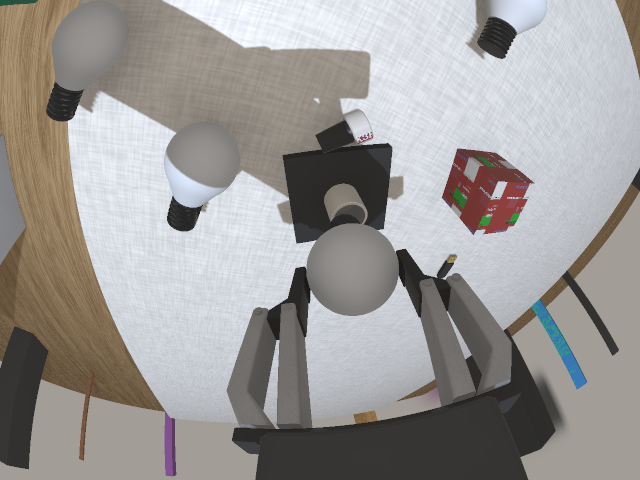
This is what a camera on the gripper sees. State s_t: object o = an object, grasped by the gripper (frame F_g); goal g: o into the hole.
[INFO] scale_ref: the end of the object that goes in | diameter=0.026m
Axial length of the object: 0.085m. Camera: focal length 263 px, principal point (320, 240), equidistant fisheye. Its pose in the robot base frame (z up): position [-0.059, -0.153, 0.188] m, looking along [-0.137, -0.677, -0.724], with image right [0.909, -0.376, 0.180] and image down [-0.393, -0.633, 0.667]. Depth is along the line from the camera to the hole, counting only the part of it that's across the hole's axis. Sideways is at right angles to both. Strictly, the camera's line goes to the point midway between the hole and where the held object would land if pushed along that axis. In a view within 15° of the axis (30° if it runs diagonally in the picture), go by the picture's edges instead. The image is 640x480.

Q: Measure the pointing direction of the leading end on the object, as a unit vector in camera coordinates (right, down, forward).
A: [0.00, -0.45, 0.89]
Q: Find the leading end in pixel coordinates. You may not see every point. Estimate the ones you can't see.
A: (344, 228)
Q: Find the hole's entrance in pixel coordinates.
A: (349, 218)
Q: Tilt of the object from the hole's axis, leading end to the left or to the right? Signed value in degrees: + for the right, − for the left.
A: 4
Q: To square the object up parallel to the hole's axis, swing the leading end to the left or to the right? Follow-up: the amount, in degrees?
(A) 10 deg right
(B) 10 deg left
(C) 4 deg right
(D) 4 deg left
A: D
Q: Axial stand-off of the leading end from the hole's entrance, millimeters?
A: 8.6 mm
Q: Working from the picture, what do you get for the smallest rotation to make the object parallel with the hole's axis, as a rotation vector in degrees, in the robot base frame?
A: [18, 3, 0]
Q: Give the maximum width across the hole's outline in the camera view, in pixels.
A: 33 px
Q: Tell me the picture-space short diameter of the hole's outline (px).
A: 24 px
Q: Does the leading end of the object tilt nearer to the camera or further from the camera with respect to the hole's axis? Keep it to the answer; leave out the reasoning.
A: further
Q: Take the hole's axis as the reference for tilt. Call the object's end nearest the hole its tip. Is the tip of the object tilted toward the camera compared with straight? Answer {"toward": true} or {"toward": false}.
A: {"toward": false}
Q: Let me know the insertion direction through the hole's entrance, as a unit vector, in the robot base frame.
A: [0.00, 0.00, -1.00]
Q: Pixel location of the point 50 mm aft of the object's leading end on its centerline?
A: (351, 262)
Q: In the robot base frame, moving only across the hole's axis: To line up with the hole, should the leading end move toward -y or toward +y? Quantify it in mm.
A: +y, 0.2 mm
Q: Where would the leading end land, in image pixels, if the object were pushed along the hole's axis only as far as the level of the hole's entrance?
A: (341, 221)
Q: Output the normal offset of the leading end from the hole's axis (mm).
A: 6.8 mm
